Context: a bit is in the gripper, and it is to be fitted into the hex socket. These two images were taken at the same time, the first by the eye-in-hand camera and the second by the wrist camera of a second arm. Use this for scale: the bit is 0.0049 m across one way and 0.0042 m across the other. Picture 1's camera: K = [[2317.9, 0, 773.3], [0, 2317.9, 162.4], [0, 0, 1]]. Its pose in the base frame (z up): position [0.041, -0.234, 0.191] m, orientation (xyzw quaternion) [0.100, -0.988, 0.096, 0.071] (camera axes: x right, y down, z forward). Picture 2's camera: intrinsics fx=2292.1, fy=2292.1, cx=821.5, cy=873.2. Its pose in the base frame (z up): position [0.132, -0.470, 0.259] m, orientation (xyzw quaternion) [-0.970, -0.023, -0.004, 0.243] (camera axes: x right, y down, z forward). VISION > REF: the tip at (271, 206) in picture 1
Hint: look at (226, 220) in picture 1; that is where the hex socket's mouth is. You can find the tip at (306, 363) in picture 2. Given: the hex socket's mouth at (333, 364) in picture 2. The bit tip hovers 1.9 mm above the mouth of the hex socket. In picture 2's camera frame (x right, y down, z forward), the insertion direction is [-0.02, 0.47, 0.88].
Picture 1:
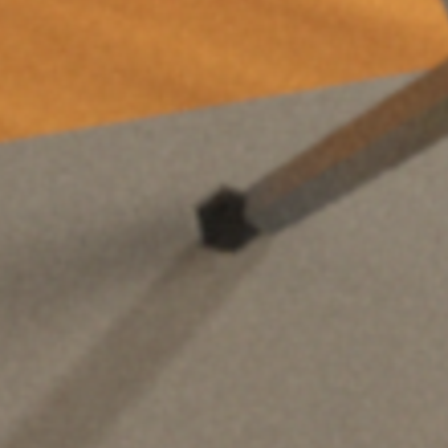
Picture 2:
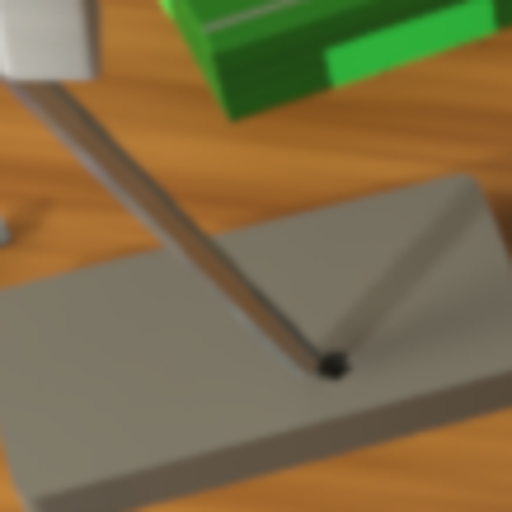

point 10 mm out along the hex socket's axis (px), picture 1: (217, 200)
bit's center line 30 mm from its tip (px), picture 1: (417, 118)
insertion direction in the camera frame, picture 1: [-0.16, 0.18, 0.97]
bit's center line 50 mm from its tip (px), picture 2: (86, 138)
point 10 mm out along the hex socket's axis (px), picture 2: (321, 315)
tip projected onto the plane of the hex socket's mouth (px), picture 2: (309, 372)
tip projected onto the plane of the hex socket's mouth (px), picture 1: (272, 210)
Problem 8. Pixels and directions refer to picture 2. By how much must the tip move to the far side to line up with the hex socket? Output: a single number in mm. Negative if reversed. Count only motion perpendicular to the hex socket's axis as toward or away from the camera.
0
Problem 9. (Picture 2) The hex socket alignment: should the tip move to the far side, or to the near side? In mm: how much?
0 mm
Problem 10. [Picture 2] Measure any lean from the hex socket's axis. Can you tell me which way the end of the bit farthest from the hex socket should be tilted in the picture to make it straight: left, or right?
Right
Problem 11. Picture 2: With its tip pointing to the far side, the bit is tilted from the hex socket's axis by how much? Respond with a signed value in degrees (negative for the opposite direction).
0
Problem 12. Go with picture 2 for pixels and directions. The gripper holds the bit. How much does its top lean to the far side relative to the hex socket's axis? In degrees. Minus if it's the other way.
0
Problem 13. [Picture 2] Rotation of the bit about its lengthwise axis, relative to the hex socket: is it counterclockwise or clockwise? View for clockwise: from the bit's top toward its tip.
clockwise
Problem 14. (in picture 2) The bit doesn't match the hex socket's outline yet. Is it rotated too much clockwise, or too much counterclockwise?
It's rotated too much clockwise.
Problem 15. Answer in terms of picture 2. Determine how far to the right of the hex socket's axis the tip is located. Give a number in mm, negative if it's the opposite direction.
-4
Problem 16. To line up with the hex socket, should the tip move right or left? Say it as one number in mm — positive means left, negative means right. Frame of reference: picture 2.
-4
